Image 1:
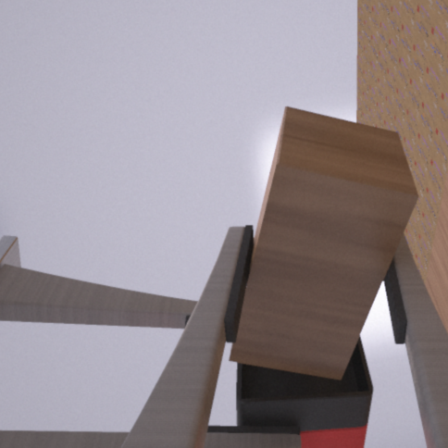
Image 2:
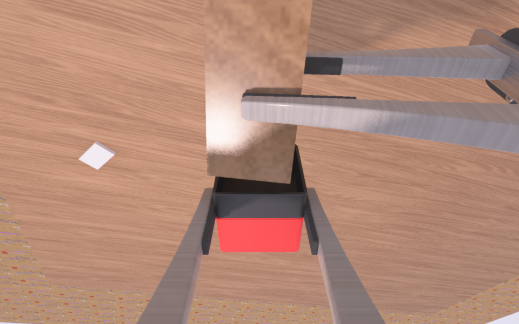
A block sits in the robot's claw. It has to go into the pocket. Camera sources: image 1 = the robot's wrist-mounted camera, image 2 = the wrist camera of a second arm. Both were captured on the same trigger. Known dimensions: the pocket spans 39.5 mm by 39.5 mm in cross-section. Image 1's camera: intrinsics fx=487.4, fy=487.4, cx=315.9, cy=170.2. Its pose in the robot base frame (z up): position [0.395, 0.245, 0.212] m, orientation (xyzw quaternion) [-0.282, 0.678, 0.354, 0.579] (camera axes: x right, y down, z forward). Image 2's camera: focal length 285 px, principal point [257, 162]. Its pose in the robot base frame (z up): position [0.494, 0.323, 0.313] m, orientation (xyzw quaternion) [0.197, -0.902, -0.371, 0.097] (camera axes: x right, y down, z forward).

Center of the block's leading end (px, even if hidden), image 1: [288, 327]
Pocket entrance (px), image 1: [300, 344]
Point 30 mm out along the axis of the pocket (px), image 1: [304, 275]
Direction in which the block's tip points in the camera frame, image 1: [-0.24, 0.84, 0.48]
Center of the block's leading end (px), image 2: [253, 162]
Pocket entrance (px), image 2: [259, 165]
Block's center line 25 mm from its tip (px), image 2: [256, 111]
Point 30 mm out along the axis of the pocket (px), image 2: [260, 111]
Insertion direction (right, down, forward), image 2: [0.00, 0.81, 0.59]
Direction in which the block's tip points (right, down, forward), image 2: [-0.06, 0.90, 0.43]
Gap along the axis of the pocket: 5.1 mm
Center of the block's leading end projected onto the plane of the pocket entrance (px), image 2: [253, 170]
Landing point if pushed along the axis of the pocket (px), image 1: [287, 337]
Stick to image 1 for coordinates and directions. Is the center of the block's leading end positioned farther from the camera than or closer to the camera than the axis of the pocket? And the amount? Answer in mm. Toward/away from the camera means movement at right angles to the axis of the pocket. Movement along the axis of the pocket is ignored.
2.7 mm farther
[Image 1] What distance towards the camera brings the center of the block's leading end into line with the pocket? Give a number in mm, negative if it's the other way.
2.7
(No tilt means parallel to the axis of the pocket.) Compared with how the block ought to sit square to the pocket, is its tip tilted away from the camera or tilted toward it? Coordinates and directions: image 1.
Away from the camera
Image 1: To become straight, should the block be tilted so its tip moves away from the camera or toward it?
It should be tilted so its tip moves toward the camera.
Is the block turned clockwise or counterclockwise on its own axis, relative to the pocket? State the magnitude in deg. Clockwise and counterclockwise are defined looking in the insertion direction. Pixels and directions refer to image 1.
6° clockwise
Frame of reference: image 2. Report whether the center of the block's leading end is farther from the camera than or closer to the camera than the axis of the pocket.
Closer
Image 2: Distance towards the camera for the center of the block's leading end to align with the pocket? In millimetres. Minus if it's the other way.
-4.2
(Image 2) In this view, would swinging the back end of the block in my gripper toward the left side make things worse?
No
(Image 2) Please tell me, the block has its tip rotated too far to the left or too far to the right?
Too far to the left.
